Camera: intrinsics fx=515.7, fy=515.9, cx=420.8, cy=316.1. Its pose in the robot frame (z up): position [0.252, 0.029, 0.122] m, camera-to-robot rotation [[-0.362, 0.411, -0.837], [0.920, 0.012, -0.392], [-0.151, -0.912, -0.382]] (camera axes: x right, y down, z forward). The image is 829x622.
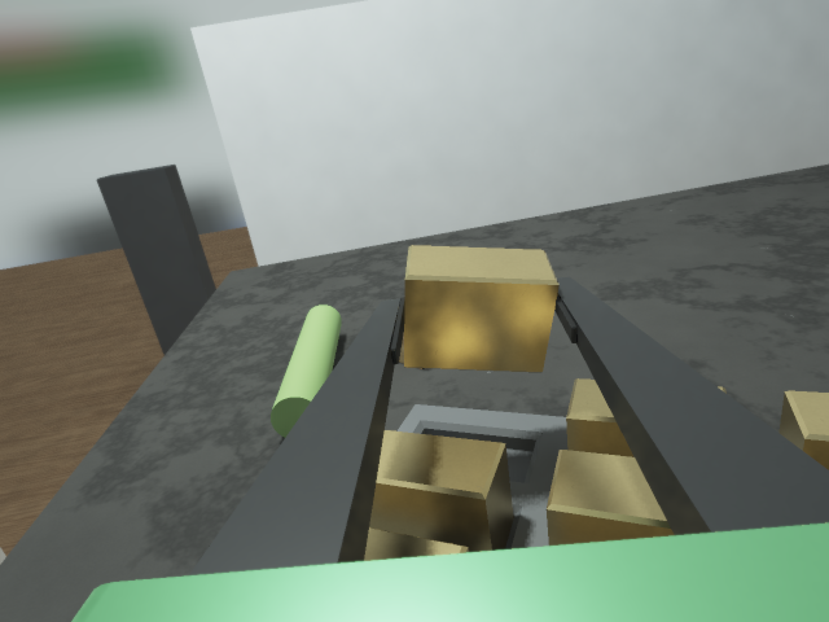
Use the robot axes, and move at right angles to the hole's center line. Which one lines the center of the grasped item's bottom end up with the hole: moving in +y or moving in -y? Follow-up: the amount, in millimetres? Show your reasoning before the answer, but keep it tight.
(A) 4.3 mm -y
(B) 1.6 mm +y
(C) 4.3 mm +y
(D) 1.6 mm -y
Move right ≈ -5.0 mm, along [-0.35, 0.94, 0.00]
Move away from the camera ≈ -1.1 mm, along [-0.94, -0.35, 0.00]
y: -5.0 × 0.94 + -1.1 × -0.35 = -4.3 mm
=> A
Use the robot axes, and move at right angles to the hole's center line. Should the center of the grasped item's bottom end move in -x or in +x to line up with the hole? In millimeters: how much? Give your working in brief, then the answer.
Move right ≈ -5.0 mm, along [-0.35, 0.94, 0.00]
Move away from the camera ≈ -1.1 mm, along [-0.94, -0.35, 0.00]
x: -5.0 × -0.35 + -1.1 × -0.94 = 2.8 mm
=> +x, 2.8 mm
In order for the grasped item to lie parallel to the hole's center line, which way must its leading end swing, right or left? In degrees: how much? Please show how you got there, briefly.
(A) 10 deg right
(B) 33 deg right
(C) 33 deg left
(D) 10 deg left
Leading end at (471, 351)
30 mm back along its center line: (479, 264)
If it were straight, that would be at (459, 259)
The difference has a component of 18.6 px right
At about 3.51 px/mm, that's 18.6 / 3.51 = 5.3 mm
Its tail end leans asin(5.3 / 30) = 10° that way, so its leading end points left
=> A
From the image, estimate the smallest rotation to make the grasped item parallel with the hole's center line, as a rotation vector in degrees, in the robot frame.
[13, -5, 0]
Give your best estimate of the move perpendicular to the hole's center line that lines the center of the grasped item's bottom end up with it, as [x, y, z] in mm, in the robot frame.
[2.8, -4.3, 0.0]
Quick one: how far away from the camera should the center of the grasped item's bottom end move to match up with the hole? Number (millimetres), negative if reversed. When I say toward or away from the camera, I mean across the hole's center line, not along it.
-1.1
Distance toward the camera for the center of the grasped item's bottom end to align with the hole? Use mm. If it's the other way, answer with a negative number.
1.1
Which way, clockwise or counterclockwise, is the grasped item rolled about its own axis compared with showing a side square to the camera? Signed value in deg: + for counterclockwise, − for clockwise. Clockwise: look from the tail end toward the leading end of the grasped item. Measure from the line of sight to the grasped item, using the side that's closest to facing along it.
6
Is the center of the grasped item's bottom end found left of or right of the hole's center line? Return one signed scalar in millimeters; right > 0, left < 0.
5.0
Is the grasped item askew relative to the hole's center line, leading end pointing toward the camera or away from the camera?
Away
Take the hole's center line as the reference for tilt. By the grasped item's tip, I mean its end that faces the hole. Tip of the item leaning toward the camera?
No
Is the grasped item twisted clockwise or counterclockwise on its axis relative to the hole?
Counterclockwise
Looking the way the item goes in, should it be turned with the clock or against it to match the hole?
With it
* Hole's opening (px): (468, 448)
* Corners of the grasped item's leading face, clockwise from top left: (410, 332), (528, 336), (538, 372), (407, 367)
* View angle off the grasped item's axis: 55 deg
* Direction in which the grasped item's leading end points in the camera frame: [-0.03, 0.85, 0.53]
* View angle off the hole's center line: 53 deg
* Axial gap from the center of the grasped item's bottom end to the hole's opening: 35.8 mm
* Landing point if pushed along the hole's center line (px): (483, 444)
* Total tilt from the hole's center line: 14 deg
